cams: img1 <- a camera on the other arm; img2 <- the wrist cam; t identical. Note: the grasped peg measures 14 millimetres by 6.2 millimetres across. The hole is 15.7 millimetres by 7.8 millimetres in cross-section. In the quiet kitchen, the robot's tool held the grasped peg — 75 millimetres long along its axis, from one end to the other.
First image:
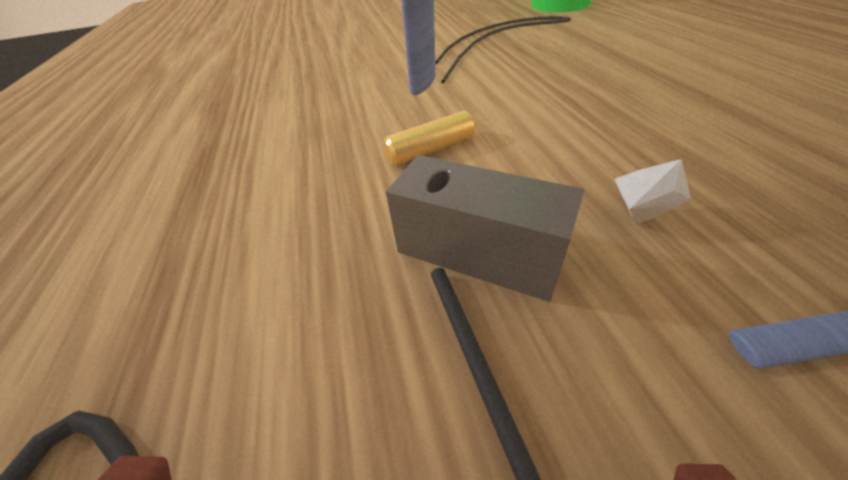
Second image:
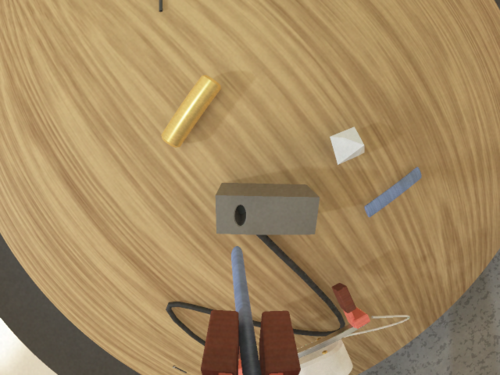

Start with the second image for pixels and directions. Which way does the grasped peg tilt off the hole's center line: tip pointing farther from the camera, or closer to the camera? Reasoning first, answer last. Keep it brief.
If it were straight, the grasped peg would be seen about 32° from end-on
It's seen about 42° from end-on
Its rear end leans 42 - 32 = 10° farther from the camera, so its tip points closer to the camera
Answer: Closer
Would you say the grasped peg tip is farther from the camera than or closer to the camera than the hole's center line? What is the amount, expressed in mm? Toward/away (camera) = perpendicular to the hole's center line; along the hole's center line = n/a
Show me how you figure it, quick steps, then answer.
The second image: tip at (236, 255), hole at (240, 215)
The first image: tip at (422, 84), hole at (438, 180)
Let g be the gap along the axis, d the offset away from the second image's camera, and s the offset to the right in the second image
s ≈ 0.0 mm
In the second image it looks 21.1 mm out along the axis: 0.37 g + 0.93 d = 21.1
In the first image it looks 30.4 mm out along the axis: 0.81 g - 0.51 d - 0.31 s = 30.4
Solving: g = 41.4 mm, d = 6.2 mm
Answer: Farther, 6.2 mm
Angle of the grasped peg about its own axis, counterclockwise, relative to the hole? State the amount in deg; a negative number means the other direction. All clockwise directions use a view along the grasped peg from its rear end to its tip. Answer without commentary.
0
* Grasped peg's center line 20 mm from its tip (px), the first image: (419, 16)
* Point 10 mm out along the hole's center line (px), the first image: (437, 159)
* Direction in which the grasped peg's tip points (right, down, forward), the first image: [0.05, 0.54, 0.84]
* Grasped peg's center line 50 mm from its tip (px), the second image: (247, 341)
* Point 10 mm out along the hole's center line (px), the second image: (239, 221)
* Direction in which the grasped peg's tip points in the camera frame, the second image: [-0.12, -0.41, 0.91]
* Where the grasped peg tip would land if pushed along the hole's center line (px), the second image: (239, 223)
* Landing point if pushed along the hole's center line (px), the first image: (431, 188)
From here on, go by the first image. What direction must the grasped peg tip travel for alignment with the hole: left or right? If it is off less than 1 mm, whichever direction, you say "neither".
Right
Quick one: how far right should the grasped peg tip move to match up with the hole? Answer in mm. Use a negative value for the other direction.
+3.2
